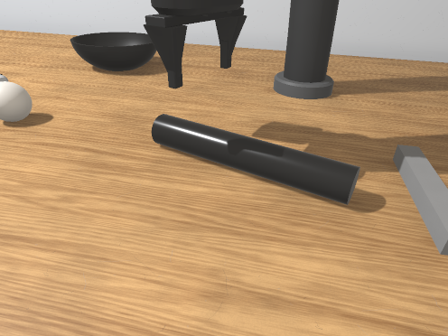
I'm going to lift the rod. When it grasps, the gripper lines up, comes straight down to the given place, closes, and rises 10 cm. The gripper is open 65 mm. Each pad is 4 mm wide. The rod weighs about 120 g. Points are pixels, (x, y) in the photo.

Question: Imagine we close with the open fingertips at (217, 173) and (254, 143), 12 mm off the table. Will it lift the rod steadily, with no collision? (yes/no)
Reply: yes
